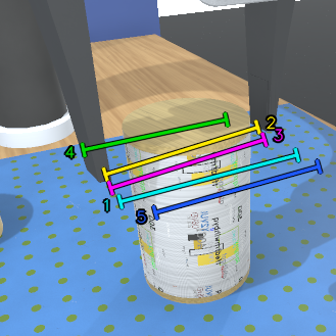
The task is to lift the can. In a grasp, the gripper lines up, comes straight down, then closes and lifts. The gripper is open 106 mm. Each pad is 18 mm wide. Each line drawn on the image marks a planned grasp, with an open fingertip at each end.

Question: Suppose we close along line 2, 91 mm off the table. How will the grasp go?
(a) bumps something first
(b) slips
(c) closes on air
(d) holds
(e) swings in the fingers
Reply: d
